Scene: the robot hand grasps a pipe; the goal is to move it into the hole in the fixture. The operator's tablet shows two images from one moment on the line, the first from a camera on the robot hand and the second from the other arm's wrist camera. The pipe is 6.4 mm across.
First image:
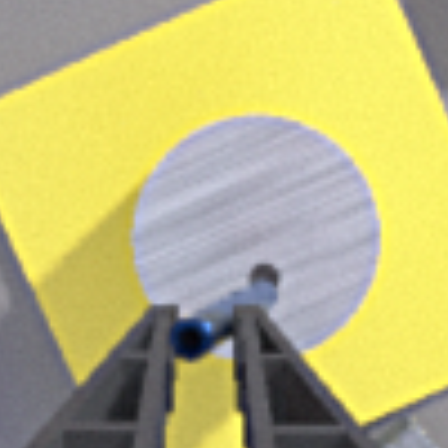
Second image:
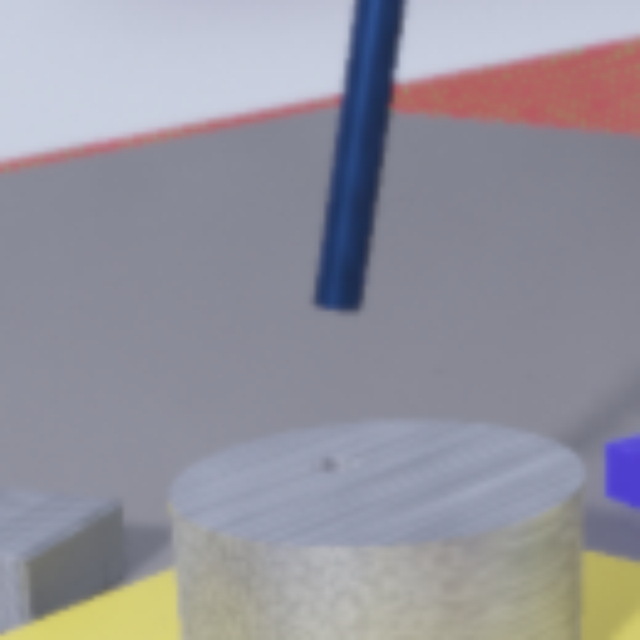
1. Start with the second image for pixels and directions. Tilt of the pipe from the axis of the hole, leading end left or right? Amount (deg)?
left, 10°
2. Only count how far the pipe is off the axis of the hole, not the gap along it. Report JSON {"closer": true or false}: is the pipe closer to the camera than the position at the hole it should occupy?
{"closer": false}
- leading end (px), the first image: (261, 296)
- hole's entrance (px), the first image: (264, 278)
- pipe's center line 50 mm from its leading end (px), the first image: (219, 322)
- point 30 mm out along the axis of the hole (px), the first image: (271, 294)
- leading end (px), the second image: (337, 306)
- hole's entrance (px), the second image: (336, 464)
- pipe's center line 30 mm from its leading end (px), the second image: (372, 58)
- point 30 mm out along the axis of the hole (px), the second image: (328, 232)
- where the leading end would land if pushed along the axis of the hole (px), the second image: (342, 459)
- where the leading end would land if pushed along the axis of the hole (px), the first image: (257, 285)
